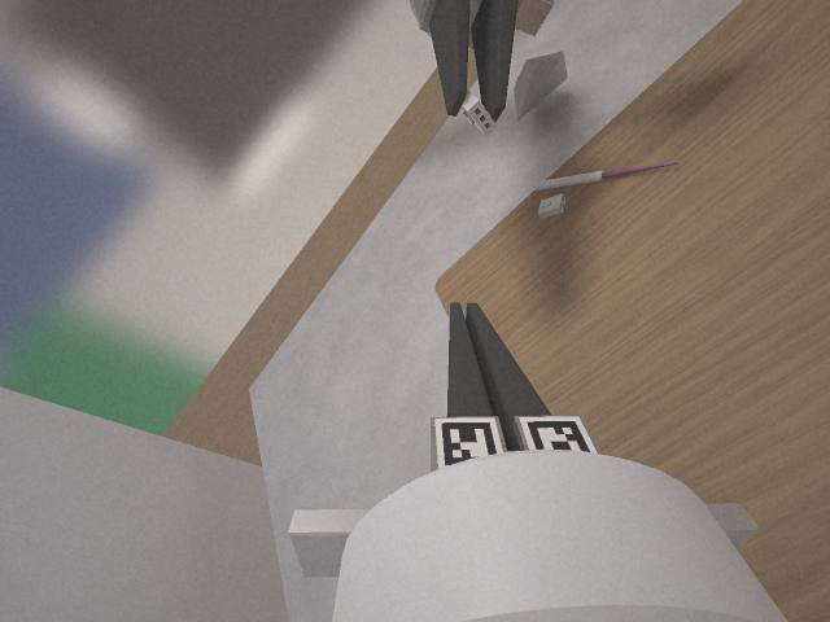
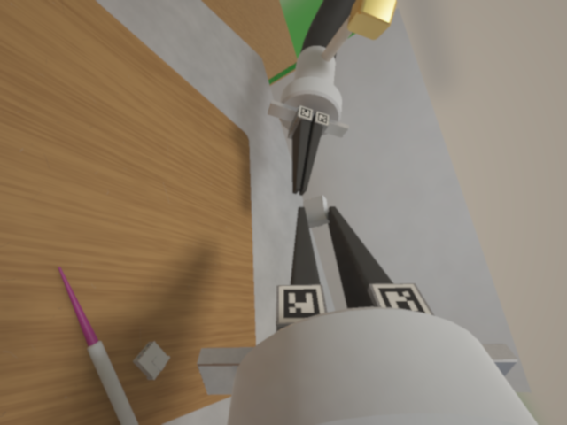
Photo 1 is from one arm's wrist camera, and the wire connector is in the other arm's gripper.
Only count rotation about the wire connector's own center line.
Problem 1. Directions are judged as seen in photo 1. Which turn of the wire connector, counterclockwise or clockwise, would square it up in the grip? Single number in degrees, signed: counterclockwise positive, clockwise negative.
+31.2

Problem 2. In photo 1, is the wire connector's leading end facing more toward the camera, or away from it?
toward

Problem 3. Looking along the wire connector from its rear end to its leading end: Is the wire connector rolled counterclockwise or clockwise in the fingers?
counterclockwise
